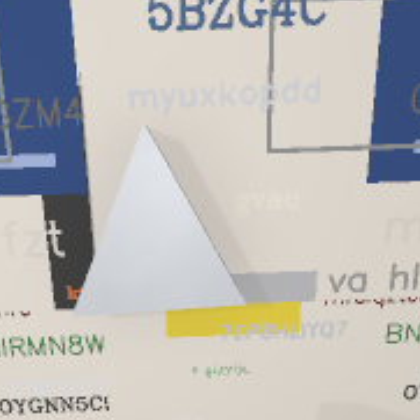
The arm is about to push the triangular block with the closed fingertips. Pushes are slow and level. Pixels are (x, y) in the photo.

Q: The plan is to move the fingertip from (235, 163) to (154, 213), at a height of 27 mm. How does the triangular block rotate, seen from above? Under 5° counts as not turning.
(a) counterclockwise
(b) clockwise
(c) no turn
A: a
